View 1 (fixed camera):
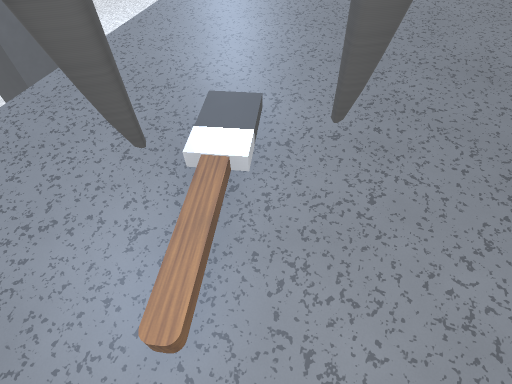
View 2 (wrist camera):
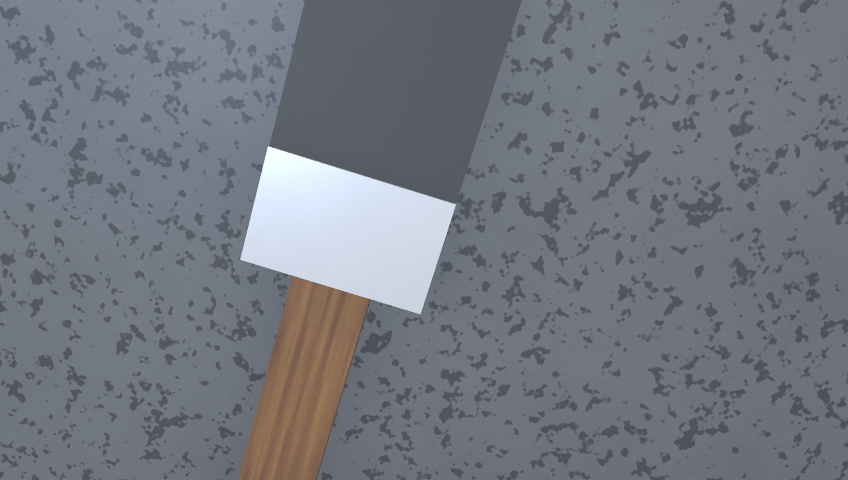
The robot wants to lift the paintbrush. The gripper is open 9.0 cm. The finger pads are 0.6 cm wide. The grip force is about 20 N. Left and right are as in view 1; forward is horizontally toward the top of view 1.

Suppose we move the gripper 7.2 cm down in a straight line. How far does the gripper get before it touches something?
About 5.1 cm
